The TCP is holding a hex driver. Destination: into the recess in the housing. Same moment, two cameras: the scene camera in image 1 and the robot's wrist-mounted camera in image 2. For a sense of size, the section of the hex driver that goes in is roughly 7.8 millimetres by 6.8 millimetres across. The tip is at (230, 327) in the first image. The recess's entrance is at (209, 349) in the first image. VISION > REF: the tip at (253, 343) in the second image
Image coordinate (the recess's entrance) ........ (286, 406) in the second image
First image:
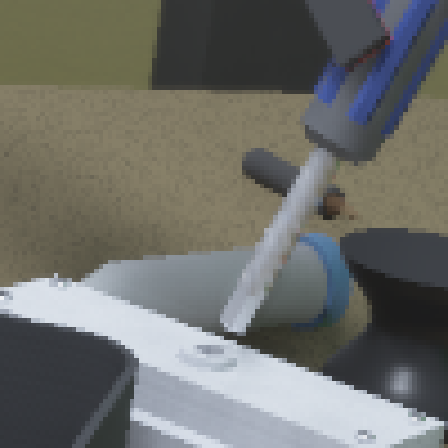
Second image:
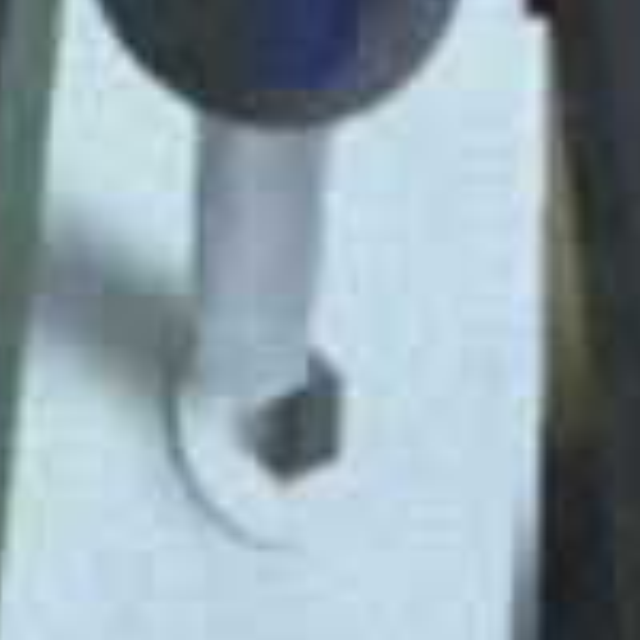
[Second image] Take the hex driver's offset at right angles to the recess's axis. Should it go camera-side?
No.
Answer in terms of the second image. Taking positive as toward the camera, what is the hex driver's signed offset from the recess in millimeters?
+3.0 mm
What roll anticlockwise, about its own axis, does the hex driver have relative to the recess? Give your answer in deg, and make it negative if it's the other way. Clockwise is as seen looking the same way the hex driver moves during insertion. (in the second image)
1
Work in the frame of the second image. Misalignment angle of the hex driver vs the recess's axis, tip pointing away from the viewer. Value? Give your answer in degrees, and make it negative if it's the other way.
11
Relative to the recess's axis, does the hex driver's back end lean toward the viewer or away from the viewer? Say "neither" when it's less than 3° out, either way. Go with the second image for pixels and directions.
Toward
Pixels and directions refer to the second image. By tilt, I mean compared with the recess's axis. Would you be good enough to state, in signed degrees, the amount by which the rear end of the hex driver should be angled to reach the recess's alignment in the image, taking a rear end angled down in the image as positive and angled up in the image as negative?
+19°
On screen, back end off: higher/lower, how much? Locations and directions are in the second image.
Higher, 19°
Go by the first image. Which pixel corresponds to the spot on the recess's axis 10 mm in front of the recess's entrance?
(215, 311)
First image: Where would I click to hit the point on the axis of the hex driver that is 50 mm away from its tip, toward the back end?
(331, 150)
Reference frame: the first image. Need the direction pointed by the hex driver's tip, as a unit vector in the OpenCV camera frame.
[-0.50, 0.85, 0.16]
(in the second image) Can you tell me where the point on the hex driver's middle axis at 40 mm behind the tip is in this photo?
(266, 42)
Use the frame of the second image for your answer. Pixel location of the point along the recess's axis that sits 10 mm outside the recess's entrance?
(334, 394)
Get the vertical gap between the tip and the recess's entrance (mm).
5.8 mm
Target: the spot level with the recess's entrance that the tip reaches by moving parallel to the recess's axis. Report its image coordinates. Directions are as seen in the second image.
(227, 351)
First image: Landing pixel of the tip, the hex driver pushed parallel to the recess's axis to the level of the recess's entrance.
(226, 349)
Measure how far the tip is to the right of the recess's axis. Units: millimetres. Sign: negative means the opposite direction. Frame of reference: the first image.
4.2
